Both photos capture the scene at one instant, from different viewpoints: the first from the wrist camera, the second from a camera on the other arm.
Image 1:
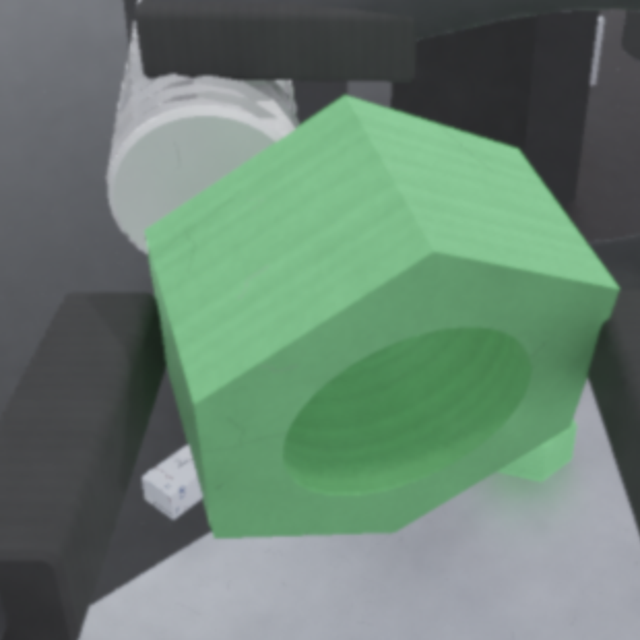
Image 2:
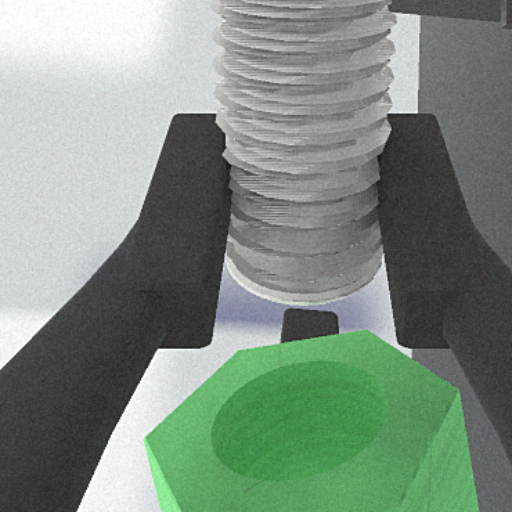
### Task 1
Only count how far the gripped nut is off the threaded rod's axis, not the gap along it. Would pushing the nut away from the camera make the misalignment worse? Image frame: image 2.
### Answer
No
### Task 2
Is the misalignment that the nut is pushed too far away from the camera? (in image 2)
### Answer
No
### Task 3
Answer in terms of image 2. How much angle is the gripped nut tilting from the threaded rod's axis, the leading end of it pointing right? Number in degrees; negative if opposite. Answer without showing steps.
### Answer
-10
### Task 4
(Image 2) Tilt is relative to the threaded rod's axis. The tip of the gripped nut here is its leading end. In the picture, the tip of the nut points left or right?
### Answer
left
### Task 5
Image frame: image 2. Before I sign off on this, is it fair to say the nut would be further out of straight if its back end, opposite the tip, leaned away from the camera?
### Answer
No
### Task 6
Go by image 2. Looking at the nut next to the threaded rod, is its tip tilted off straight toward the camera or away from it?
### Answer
Its tip is tilted off away from the camera.
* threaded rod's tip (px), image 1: (208, 197)
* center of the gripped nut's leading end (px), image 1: (338, 262)
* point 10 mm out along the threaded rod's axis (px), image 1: (207, 246)
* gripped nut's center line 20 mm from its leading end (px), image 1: (409, 414)
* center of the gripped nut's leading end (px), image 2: (298, 412)
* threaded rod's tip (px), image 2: (303, 256)
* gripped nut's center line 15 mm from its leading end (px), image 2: (318, 508)
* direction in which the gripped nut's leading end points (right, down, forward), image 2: [-0.18, -0.97, -0.14]
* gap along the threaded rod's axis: 16 mm
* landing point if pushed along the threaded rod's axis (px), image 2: (298, 321)
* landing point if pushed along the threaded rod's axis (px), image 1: (324, 184)
